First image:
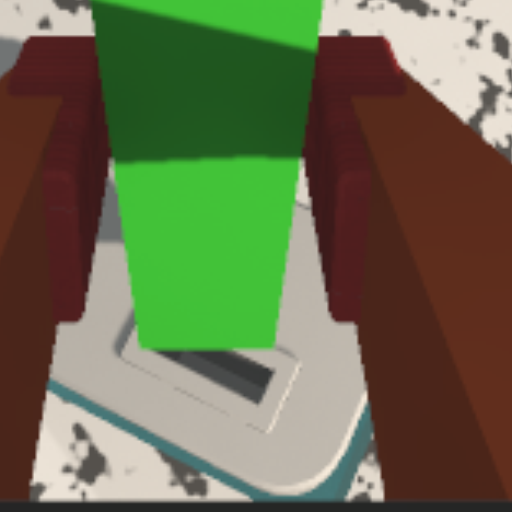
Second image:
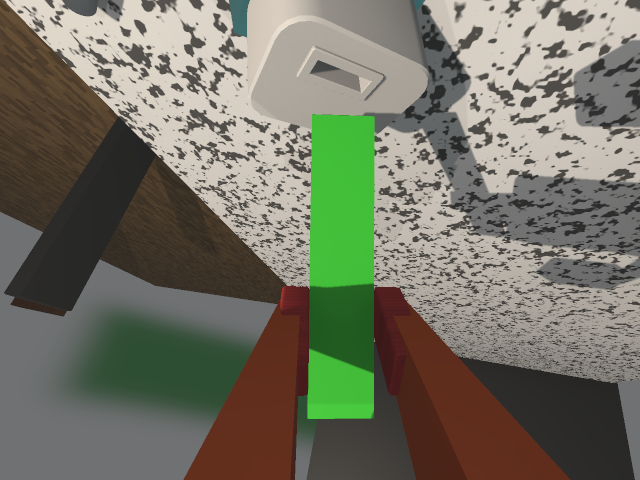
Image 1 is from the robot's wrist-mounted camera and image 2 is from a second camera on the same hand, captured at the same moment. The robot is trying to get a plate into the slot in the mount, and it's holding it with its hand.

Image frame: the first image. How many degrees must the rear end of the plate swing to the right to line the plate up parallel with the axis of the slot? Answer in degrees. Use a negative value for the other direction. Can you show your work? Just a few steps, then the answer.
Leading end at [206, 333]
50 mm back along its center line: [206, 158]
If it were straight, that would be at [168, 256]
The difference has a component of 35.8 px to the right
At about 9.28 px/mm, that's 35.8 / 9.28 = 3.9 mm
Its rear end leans asin(3.9 / 50) = 4° that way, so its leading end points to the left
Final answer: -4

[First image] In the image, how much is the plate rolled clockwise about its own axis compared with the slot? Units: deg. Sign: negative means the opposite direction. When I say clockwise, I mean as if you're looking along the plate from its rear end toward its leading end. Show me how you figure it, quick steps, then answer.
Across its leading end, its midline runs from [140, 333] to [273, 333]
Matched to the slot, that would run from [148, 305] to [266, 363]
So it's rolled about 27° anticlockwise
Final answer: -27

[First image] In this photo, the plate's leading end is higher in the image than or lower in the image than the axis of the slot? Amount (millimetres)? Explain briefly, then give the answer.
Leading end at [206, 333], slot at [209, 358]
Gap along the axis ≈ 14.7 mm
Pushed straight in, it lands at [213, 348]
Its miss has a component of 9.6 px toward the top of the picture
Scale that way ≈ 6.3 px/mm
Offset = 9.6 / 6.3 = 1.5 mm
Final answer: higher, 1.5 mm

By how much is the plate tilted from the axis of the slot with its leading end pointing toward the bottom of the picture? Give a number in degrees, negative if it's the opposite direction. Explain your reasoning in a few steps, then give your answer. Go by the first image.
Leading end at [206, 333]
50 mm back along its center line: [206, 158]
If it were straight, that would be at [168, 256]
The difference has a component of 100.4 px toward the top of the picture
At about 9.02 px/mm, that's 100.4 / 9.02 = 11.1 mm
Its rear end leans asin(11.1 / 50) = 13° that way, so its leading end points toward the bottom of the picture
Final answer: 13
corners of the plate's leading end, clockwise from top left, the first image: [141, 317], [272, 317], [273, 350], [139, 350]
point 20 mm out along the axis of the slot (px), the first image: [198, 338]
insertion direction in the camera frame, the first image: [0.08, 0.39, 0.92]
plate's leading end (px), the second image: [342, 118]
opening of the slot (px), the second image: [341, 77]
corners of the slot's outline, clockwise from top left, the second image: [318, 60], [370, 81], [360, 92], [310, 74]
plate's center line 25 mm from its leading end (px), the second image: [341, 194]
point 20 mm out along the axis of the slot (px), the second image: [347, 129]
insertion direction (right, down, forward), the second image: [-0.07, -0.96, 0.28]
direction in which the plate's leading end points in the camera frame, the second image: [0.01, -1.00, 0.06]
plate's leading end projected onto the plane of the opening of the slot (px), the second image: [338, 81]

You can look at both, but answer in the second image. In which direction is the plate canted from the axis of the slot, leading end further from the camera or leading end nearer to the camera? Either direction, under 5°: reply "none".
nearer
